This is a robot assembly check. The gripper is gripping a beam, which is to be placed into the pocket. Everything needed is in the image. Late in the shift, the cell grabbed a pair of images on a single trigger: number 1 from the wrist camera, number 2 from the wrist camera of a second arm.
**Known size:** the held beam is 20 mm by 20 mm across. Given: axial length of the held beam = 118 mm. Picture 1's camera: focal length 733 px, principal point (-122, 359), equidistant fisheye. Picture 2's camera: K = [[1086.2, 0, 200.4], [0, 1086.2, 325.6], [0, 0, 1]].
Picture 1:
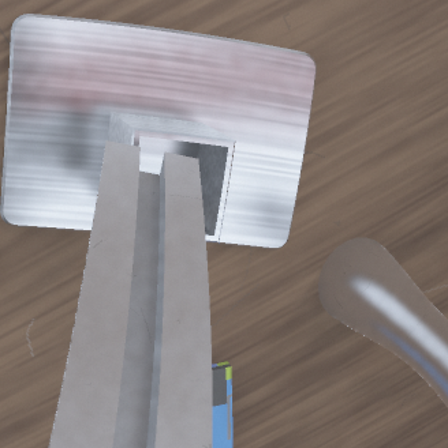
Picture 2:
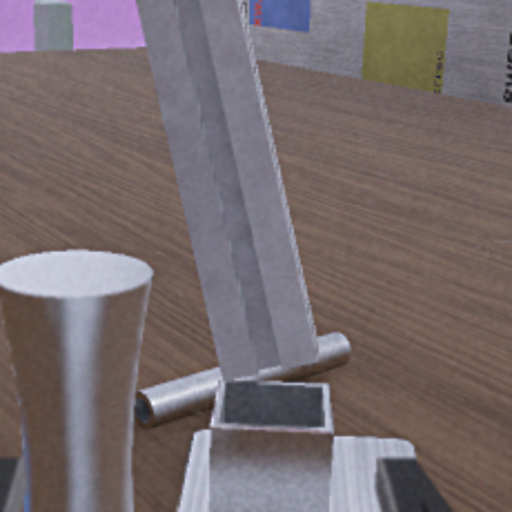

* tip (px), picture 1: (144, 190)
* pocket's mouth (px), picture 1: (178, 187)
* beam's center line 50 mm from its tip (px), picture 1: (134, 333)
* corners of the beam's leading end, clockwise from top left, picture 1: (106, 140), (198, 158), (179, 237), (92, 220)
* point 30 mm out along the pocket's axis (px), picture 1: (223, 226)
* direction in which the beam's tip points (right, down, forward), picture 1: [0.32, -0.65, 0.69]
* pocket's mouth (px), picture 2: (273, 403)
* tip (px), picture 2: (273, 364)
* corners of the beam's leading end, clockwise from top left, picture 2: (232, 367), (319, 348), (317, 362), (223, 381)
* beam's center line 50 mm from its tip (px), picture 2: (221, 136)
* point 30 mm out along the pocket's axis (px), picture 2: (278, 266)
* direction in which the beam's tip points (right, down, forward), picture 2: [0.22, 0.97, 0.08]
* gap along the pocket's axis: 5.0 mm
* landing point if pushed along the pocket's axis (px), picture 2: (272, 386)
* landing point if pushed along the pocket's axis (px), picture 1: (138, 184)
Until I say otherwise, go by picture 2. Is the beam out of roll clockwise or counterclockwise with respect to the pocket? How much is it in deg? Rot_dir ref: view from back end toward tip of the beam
clockwise, 1°
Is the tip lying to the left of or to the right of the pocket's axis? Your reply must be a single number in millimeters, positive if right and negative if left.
-0.3
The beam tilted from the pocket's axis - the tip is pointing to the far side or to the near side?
near side
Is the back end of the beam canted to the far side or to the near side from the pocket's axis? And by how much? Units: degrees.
far side, 14°
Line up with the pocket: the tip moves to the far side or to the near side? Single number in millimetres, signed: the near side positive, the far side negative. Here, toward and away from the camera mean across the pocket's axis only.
+9.5
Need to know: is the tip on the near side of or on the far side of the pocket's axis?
far side
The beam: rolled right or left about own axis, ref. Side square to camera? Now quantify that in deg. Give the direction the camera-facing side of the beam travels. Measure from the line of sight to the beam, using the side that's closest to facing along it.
left, 5°
